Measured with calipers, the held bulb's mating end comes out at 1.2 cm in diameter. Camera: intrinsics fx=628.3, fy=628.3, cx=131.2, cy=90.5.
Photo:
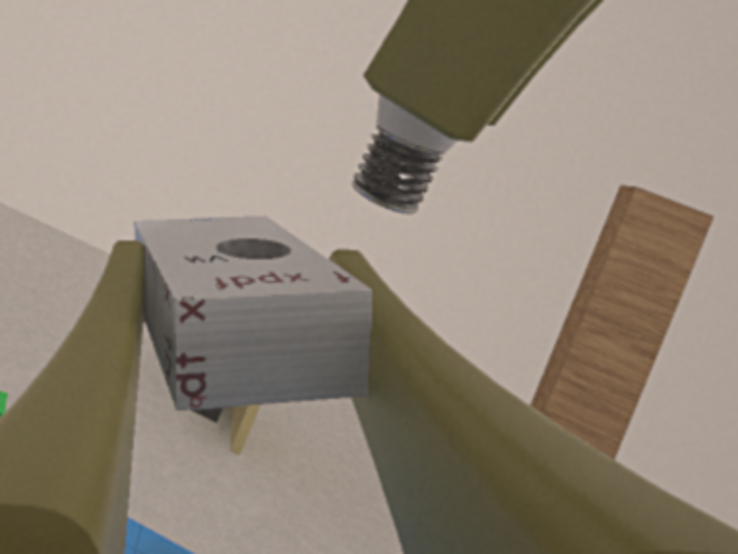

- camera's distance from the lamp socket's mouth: 12.0 cm
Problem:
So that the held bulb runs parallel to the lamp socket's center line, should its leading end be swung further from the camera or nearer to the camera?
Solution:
nearer
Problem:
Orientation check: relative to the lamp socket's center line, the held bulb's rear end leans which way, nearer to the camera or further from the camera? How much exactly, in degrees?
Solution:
8° nearer
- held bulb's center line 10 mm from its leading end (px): (406, 146)
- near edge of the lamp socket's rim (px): (249, 259)
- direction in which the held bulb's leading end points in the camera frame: [-0.30, 0.92, 0.26]
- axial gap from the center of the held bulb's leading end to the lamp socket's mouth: 10.0 mm
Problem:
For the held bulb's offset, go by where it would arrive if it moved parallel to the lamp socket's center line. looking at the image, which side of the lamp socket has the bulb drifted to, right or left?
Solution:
right
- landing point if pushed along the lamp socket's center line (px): (382, 254)
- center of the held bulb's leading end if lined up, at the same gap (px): (253, 193)
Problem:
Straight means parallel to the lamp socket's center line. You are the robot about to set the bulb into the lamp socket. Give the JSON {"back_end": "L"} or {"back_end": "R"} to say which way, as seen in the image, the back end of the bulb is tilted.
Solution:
{"back_end": "R"}
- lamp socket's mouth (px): (253, 248)
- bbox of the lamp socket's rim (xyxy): [215, 238, 291, 259]
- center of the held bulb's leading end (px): (383, 197)
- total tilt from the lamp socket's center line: 22°
